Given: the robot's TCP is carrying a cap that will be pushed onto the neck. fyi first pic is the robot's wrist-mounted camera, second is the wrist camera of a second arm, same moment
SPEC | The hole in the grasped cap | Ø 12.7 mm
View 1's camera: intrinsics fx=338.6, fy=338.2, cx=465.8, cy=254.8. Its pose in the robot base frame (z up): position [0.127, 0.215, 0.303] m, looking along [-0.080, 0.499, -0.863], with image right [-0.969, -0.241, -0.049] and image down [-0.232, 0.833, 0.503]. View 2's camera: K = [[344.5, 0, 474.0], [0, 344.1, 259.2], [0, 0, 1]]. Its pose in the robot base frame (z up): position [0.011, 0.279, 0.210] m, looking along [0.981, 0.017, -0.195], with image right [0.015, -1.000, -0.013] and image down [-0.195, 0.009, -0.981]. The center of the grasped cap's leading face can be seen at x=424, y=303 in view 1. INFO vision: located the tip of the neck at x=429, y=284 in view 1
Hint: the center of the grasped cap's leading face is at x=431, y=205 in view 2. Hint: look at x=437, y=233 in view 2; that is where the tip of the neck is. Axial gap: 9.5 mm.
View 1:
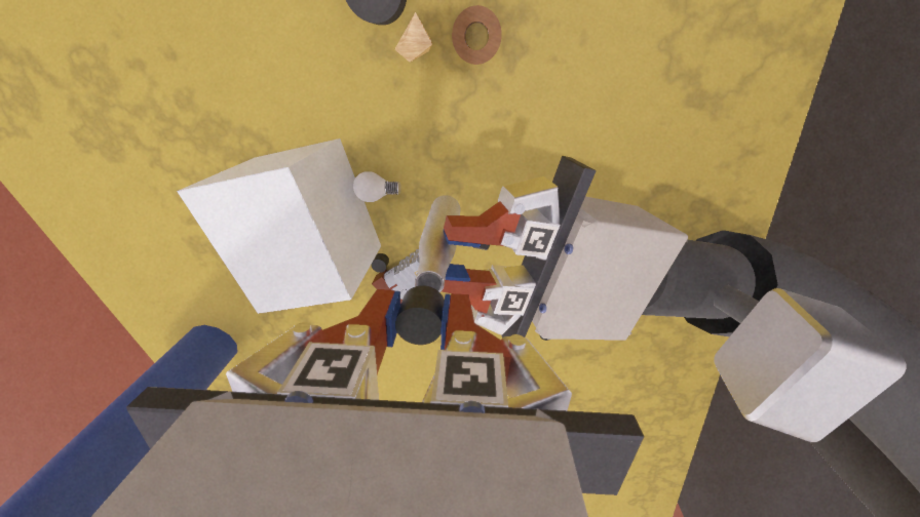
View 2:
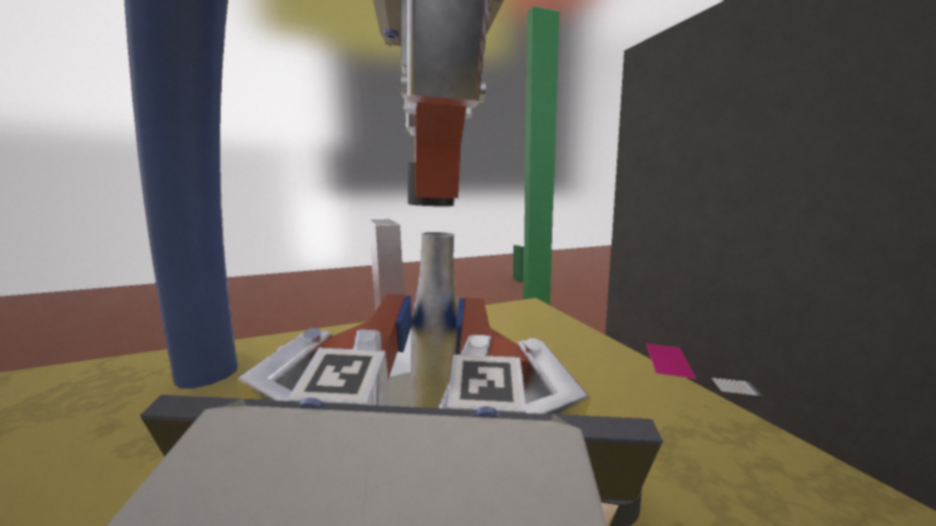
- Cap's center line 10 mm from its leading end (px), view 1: x=420, y=320
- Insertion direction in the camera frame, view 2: [-0.04, 0.98, 0.21]
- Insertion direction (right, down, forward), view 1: [0.02, -0.46, 0.89]
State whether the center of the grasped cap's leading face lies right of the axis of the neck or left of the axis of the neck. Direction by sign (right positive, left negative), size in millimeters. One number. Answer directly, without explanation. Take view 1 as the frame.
-0.4
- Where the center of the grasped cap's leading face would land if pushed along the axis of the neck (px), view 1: x=427, y=289
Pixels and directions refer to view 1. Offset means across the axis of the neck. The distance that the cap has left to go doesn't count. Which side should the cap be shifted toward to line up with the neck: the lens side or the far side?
the lens side
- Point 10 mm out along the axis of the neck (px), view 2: x=438, y=204
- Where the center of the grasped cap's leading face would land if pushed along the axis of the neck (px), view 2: x=430, y=233
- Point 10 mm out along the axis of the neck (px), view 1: x=426, y=298
